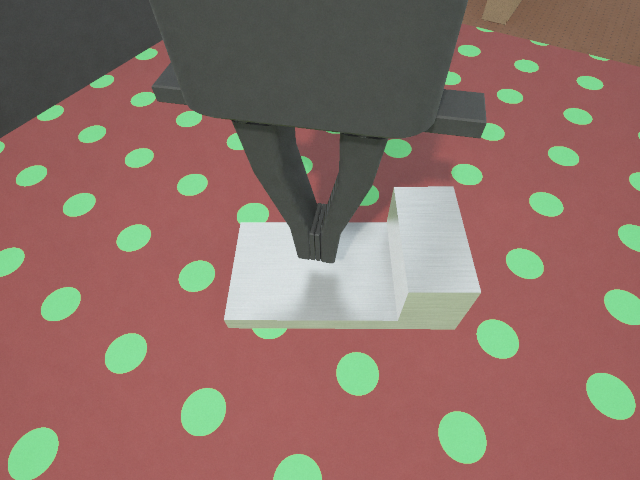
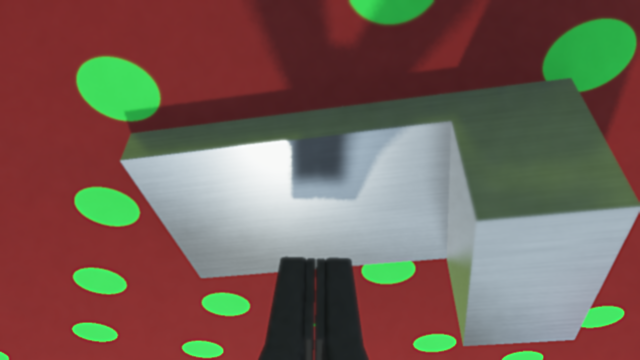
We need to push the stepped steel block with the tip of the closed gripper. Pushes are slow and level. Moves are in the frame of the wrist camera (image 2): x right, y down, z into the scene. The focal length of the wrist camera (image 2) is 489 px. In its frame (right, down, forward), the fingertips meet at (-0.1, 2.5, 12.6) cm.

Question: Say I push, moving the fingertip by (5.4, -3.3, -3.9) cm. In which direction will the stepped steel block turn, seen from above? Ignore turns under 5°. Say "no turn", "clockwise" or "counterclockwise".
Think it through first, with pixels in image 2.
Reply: The push goes from (315, 276) to (615, 131).
In image 2, it goes mostly right.
The center of mass is at (417, 213). Projected to the push's height, it's at (425, 266).
The push's line passes above the center of mass.
Pushing right, above the center of mass, turns it clockwise.
Answer: clockwise

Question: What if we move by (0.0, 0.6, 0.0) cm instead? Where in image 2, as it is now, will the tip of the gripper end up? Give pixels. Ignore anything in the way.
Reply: (315, 300)

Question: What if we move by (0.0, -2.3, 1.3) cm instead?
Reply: (316, 184)
